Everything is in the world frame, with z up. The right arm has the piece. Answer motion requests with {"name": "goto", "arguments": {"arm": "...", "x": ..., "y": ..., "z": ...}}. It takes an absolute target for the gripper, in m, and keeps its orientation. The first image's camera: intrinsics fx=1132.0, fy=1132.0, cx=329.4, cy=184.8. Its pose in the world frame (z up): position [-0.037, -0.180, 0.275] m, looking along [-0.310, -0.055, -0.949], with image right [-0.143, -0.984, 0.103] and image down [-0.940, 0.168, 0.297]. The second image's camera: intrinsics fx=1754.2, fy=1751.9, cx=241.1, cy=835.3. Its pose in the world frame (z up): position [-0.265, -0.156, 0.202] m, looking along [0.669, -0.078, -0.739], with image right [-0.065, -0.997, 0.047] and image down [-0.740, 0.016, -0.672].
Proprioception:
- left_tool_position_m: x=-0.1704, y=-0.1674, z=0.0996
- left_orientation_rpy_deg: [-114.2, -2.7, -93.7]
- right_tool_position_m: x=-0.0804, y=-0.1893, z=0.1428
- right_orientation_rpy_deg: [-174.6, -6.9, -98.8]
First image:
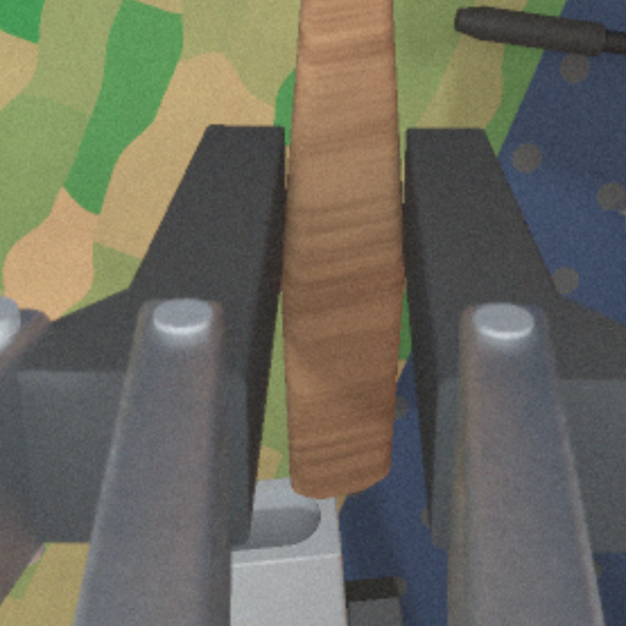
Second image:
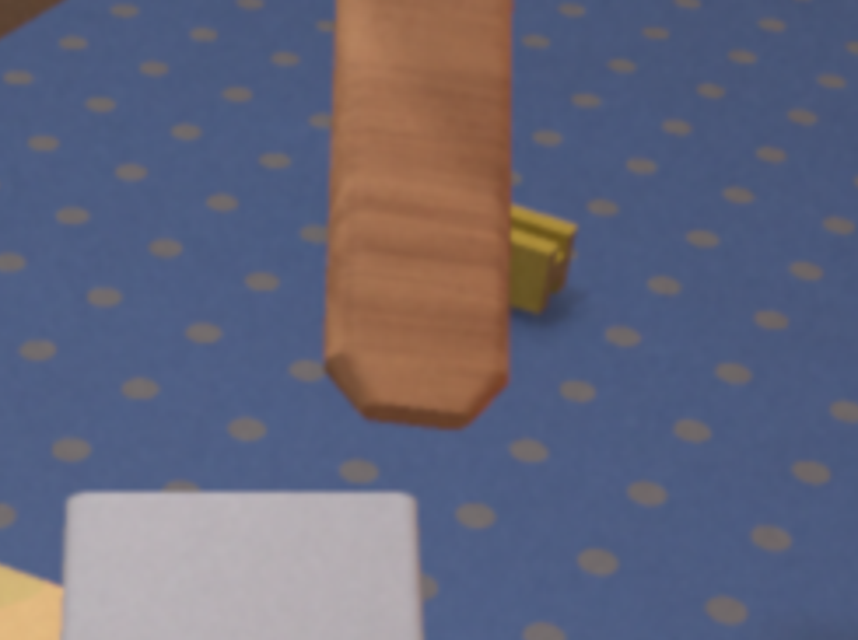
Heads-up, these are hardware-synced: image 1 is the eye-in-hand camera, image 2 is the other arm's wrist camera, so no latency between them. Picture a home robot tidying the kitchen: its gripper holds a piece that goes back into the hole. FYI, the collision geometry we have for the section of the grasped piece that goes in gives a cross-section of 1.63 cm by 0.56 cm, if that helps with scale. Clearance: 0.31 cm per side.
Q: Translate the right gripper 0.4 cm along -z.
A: {"name": "goto", "arguments": {"arm": "right", "x": -0.0804, "y": -0.1893, "z": 0.1388}}
